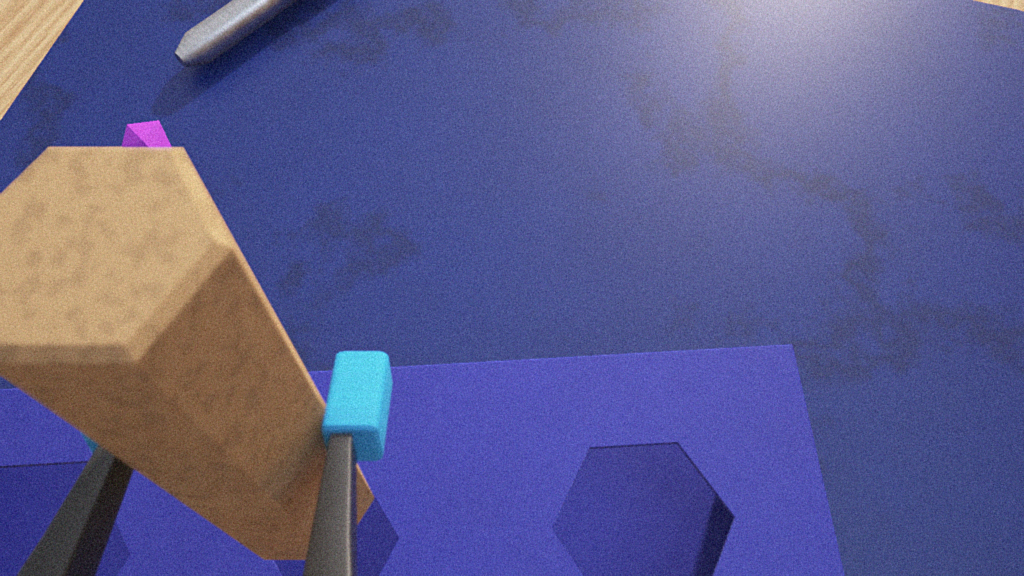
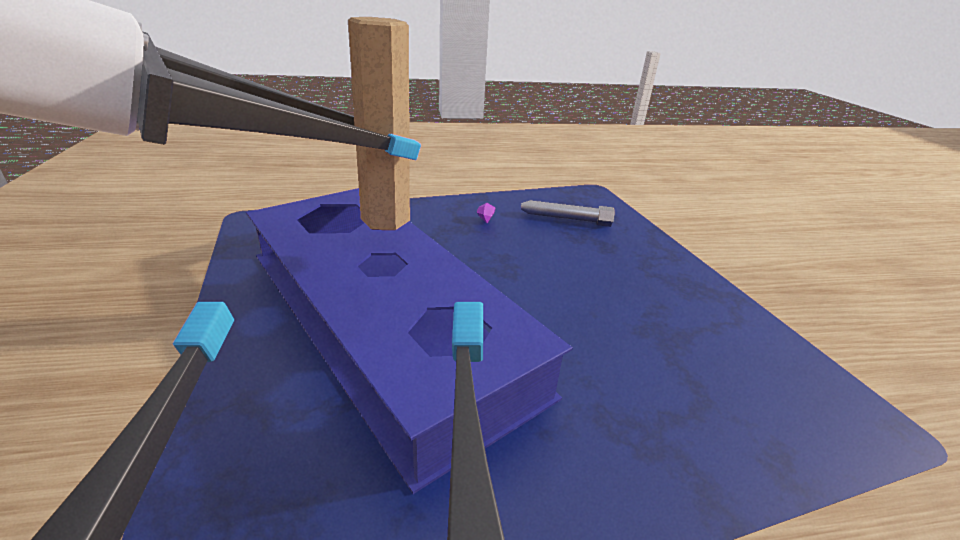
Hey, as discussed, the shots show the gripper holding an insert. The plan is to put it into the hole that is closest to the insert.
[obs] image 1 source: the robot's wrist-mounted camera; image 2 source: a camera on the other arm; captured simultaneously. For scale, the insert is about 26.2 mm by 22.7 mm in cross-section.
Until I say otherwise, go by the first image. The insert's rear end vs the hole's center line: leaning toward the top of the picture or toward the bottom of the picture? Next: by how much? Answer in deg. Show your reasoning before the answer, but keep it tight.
Leading end at (307,499)
50 mm back along its center line: (233,414)
If it were straight, that would be at (230,422)
The difference has a component of 7.5 px toward the top of the picture
At about 6.97 px/mm, that's 7.5 / 6.97 = 1.1 mm
Its rear end leans asin(1.1 / 50) = 1° that way, so its leading end points toward the bottom of the picture
Answer: 1° up
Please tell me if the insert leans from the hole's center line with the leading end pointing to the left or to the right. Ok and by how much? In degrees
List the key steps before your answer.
Leading end at (307,499)
50 mm back along its center line: (233,414)
If it were straight, that would be at (230,422)
The difference has a component of 1.7 px to the right
At about 7.14 px/mm, that's 1.7 / 7.14 = 0.2 mm
Its rear end leans asin(0.2 / 50) = 0° that way
Answer: 0°
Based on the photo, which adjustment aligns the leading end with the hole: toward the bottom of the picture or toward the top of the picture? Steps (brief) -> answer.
Leading end at (307,499), hole at (332,542)
Gap along the axis ≈ 26.4 mm
Pushed straight in, it lands at (332,525)
Its miss has a component of 16.5 px toward the top of the picture
Scale that way ≈ 4.69 px/mm
Offset = 16.5 / 4.69 = 3.5 mm
Answer: down
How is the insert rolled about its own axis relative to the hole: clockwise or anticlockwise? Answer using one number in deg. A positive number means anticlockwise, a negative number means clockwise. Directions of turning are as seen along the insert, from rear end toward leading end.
-3
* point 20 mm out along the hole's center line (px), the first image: (313,524)
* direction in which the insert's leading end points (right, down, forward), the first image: [0.00, 0.46, 0.89]
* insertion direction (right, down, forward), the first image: [0.00, 0.44, 0.90]
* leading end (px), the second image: (385,221)
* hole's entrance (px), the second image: (382,264)
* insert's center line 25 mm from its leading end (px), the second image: (383,178)
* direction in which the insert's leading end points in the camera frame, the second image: [-0.08, 0.85, 0.53]
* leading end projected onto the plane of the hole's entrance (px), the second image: (387,262)
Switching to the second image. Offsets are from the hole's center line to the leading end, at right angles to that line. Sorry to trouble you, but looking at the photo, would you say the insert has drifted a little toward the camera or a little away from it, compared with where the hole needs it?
away
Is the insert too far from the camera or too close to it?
Too far from the camera, by 1.6 mm.
